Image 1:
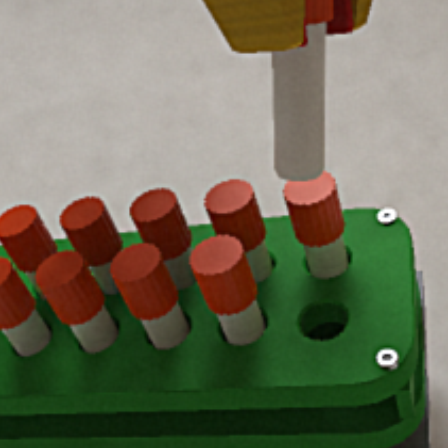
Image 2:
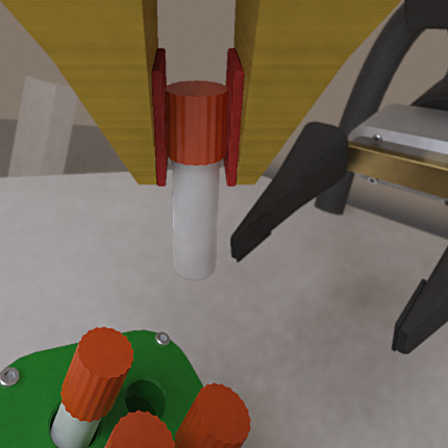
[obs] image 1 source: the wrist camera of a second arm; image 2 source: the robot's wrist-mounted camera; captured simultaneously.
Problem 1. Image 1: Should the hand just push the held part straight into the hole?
Not yet. Tilt the held part's rear end 14° to the left and 17° nearer to the camera, pivoting on its leading end. Shift the held part 3.0 mm to the left and 0.9 mm nearer to the camera. Then guide it straight in.
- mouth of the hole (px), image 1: (323, 319)
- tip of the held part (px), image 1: (299, 173)
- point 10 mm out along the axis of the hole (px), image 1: (314, 288)
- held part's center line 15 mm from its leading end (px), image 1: (299, 91)
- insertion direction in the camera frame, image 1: [0.27, 0.70, 0.66]
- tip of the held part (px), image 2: (194, 267)
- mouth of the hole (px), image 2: (146, 398)
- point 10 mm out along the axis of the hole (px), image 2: (160, 370)
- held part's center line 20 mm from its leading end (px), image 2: (195, 185)
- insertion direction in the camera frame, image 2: [-0.36, 0.88, 0.31]
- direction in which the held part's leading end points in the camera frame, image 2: [0.00, 0.93, 0.37]
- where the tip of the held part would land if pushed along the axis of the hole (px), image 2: (136, 390)
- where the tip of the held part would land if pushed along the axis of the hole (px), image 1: (335, 313)
